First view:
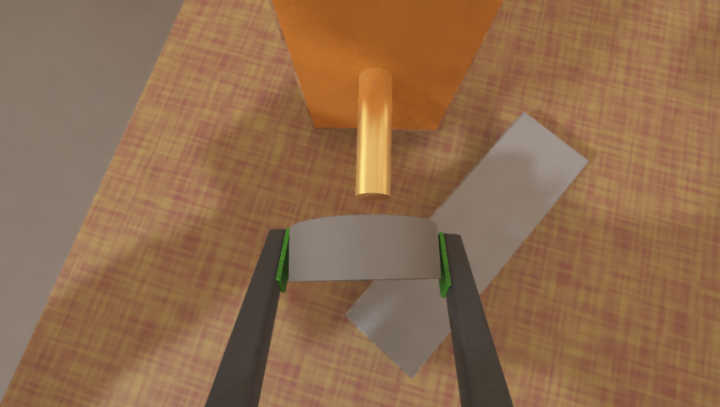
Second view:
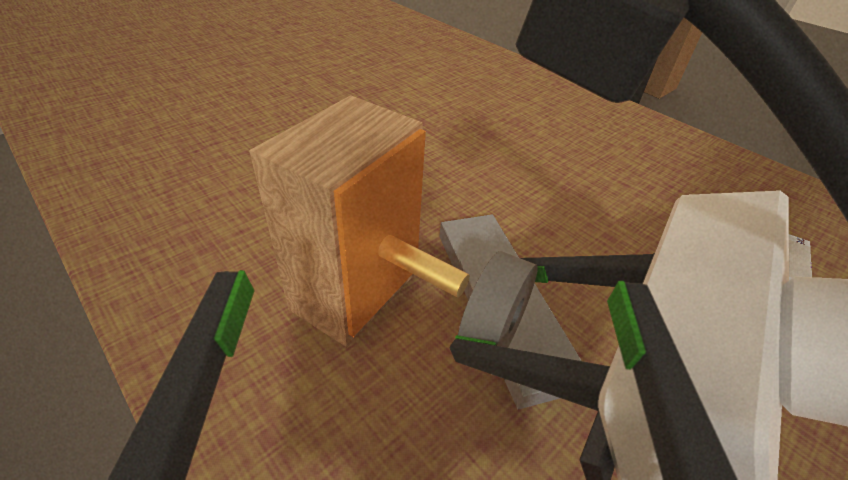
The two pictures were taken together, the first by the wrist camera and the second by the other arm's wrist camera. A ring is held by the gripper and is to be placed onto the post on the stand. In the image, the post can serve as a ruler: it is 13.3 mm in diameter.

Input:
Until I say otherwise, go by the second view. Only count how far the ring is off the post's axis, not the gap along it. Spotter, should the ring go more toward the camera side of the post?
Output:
No
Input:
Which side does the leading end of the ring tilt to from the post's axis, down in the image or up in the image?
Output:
Down
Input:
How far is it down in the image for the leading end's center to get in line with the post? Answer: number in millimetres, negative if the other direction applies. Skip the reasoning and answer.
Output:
-2
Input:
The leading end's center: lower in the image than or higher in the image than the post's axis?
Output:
Lower
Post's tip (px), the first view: [372, 196]
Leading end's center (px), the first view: [363, 228]
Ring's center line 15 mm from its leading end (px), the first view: [364, 270]
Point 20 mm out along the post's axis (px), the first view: [371, 250]
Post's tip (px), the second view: [463, 285]
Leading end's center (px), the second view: [481, 300]
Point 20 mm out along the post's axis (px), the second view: [498, 304]
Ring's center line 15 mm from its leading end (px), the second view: [509, 312]
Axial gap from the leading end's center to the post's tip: 12 mm
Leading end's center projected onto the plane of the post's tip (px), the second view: [460, 289]
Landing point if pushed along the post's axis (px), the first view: [364, 196]
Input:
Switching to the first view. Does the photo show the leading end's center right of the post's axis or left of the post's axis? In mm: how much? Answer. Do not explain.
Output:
Left, 3 mm
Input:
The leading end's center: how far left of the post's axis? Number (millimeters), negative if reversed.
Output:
3
